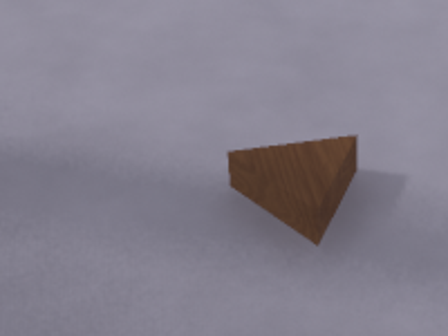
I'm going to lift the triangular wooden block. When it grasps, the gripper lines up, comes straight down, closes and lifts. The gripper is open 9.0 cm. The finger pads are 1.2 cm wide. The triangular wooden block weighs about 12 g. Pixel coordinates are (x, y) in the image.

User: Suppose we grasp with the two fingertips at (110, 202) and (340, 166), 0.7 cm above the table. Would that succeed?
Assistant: No
